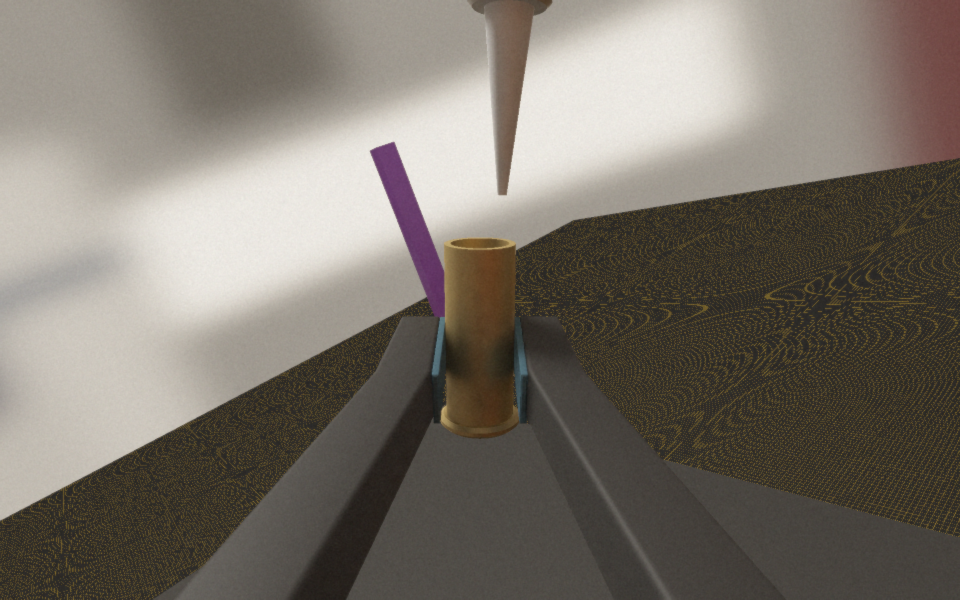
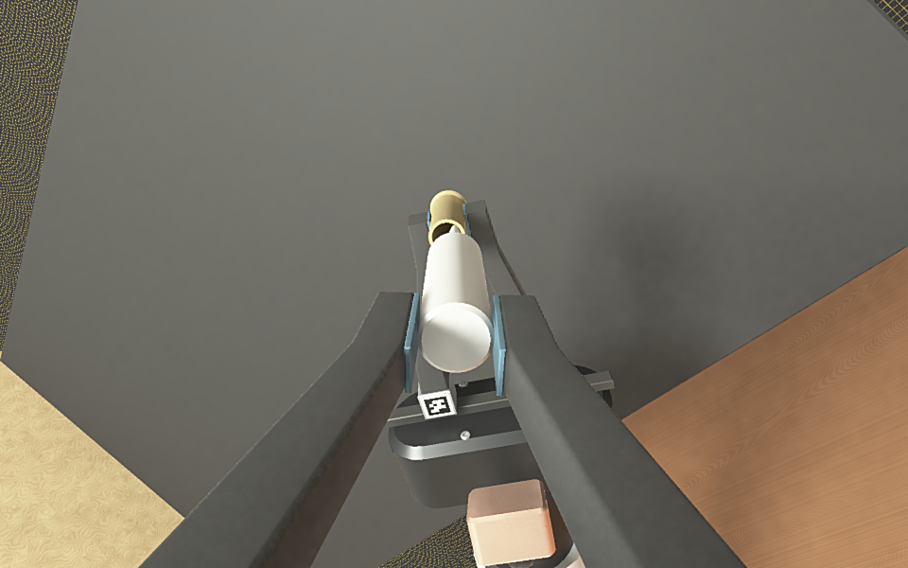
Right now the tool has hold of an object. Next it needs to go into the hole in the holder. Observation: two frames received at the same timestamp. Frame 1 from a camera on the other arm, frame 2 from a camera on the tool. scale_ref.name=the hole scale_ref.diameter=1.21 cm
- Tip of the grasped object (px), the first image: (502,195)
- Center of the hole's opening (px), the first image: (479,243)
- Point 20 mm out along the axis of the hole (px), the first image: (479,141)
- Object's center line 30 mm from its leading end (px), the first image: (507,42)
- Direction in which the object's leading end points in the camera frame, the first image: [-0.03, 0.98, 0.20]
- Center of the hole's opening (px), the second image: (446,237)
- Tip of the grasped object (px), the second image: (454,227)
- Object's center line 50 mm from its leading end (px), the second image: (455,271)
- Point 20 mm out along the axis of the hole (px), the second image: (445,255)
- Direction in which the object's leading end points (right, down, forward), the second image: [0.00, -0.35, 0.94]
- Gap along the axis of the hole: 9 mm
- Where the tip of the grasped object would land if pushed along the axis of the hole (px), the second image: (455,220)
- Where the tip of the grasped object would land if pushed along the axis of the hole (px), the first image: (501,238)
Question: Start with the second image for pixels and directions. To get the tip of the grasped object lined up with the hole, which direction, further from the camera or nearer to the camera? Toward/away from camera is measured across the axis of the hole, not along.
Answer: Further
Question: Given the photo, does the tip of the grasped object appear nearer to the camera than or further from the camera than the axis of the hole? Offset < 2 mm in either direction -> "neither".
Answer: Nearer
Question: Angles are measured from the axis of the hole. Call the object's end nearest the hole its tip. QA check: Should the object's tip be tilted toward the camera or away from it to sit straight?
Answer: The tip should be tilted 4° toward the camera.
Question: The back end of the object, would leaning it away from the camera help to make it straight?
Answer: Yes
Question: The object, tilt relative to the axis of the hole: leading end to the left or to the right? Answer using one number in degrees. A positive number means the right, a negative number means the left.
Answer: -1
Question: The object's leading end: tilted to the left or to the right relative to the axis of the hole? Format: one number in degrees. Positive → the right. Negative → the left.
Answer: -1
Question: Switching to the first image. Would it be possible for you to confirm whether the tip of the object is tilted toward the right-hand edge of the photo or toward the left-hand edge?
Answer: It is tilted toward the left-hand edge.
